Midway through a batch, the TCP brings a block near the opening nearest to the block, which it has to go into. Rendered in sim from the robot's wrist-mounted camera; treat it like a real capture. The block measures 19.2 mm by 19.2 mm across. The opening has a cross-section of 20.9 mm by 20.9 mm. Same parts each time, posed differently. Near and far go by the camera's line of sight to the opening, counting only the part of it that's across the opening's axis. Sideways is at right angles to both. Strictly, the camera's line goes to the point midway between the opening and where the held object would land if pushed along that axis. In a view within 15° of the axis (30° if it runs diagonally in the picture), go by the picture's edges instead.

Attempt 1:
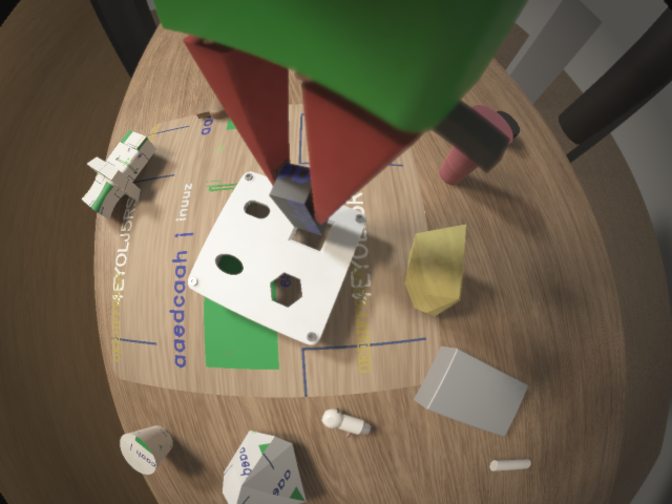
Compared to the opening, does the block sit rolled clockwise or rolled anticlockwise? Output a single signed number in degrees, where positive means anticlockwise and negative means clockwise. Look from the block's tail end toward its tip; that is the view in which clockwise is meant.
1
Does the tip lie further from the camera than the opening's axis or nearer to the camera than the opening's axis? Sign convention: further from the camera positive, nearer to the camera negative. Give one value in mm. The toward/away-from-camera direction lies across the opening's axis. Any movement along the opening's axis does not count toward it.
3
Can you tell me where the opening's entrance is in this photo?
(312, 231)
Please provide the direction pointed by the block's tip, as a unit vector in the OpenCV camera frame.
[0.11, 0.23, 0.97]

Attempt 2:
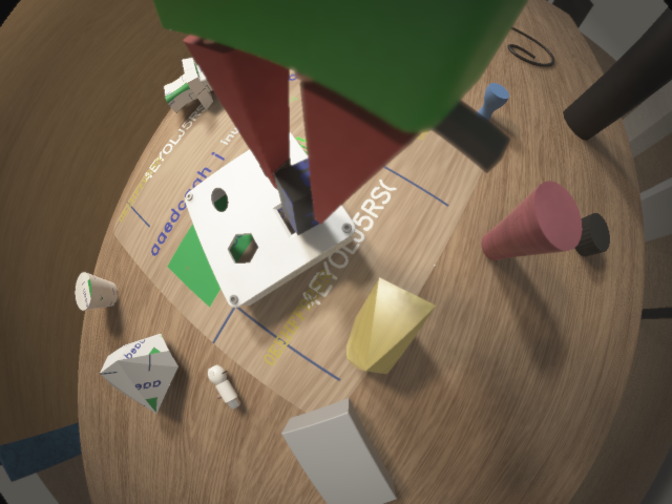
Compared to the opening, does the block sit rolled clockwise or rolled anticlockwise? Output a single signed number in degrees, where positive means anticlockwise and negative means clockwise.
0
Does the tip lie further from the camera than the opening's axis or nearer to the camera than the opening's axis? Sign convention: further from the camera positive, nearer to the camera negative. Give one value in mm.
-6
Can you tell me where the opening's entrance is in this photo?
(297, 212)
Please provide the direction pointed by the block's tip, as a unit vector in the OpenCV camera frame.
[-0.10, 0.25, 0.96]

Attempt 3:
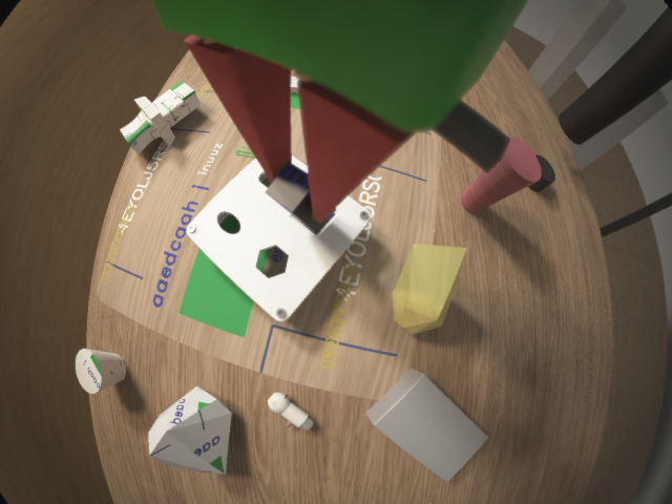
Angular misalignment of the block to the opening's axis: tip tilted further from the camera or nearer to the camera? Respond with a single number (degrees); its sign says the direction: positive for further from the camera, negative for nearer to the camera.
6
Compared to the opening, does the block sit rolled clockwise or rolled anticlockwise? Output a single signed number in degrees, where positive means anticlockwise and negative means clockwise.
0
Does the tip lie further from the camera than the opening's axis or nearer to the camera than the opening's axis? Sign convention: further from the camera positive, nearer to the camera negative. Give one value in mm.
-6
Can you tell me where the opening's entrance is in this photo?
(314, 214)
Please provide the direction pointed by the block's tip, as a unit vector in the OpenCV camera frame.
[0.18, 0.13, 0.98]

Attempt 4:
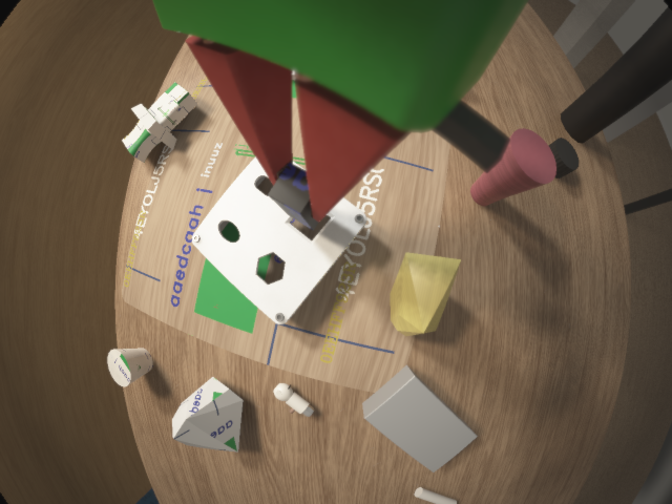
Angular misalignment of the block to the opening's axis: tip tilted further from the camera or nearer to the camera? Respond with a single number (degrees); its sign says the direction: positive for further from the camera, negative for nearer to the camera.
2
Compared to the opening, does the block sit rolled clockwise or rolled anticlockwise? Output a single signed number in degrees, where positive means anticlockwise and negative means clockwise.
7
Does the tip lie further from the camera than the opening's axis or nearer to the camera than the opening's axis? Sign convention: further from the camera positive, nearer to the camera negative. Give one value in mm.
1
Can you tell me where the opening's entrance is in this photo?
(309, 219)
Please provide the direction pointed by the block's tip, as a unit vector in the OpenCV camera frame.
[0.03, 0.06, 1.00]

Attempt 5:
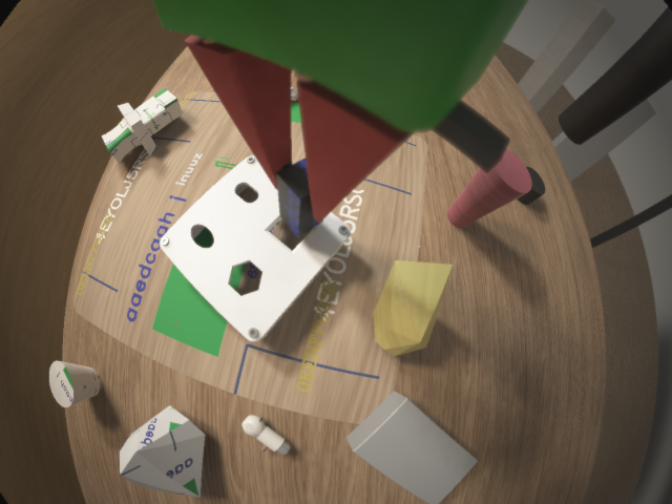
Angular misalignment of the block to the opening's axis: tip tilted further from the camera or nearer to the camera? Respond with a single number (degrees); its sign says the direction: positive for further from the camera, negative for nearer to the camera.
-1
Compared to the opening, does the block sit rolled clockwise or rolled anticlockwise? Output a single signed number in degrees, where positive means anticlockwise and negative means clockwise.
-11
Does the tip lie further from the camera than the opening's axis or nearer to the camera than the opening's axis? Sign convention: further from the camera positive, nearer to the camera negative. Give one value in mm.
3
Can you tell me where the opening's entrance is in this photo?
(291, 228)
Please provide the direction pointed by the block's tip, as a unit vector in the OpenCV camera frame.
[-0.17, 0.32, 0.93]

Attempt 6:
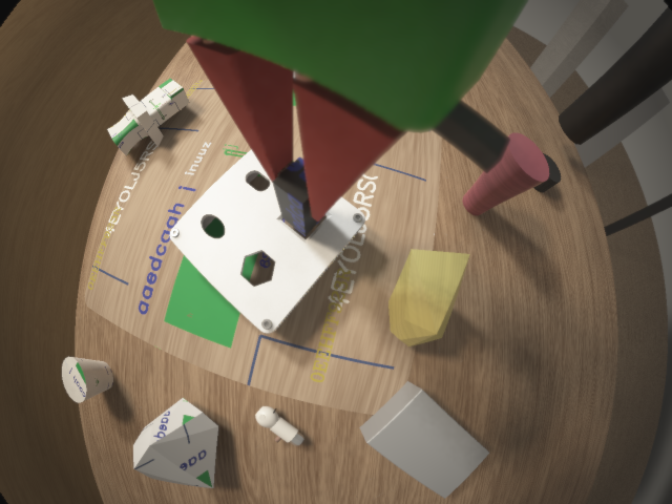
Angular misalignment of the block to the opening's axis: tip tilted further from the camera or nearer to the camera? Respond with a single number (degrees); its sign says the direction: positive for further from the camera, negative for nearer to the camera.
0
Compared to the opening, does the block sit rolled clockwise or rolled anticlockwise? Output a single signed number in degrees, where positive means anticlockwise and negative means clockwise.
0
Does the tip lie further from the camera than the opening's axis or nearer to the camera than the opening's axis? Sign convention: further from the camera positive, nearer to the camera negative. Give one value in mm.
0
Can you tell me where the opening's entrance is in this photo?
(304, 216)
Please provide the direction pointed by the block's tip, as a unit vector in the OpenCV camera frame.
[-0.10, 0.25, 0.96]

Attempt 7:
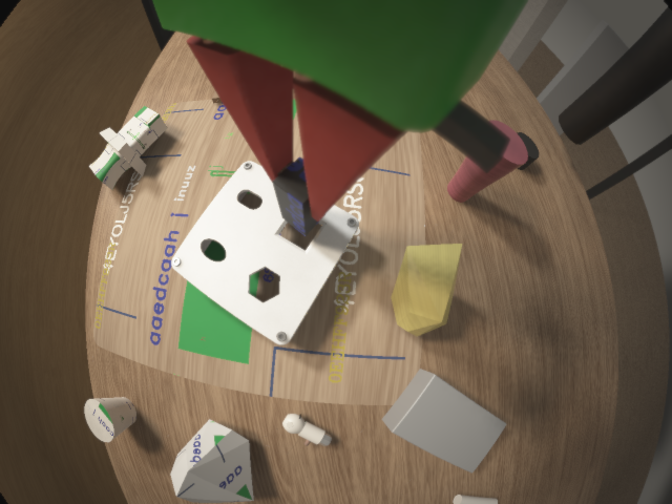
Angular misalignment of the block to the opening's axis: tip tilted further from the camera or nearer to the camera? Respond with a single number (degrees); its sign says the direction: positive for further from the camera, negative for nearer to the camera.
0
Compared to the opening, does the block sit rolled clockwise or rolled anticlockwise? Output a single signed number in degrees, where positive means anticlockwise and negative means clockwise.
-8
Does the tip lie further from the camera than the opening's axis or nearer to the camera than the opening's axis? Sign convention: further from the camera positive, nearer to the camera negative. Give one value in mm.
5
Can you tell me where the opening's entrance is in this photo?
(300, 228)
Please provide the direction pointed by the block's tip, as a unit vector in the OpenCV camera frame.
[-0.10, 0.25, 0.96]
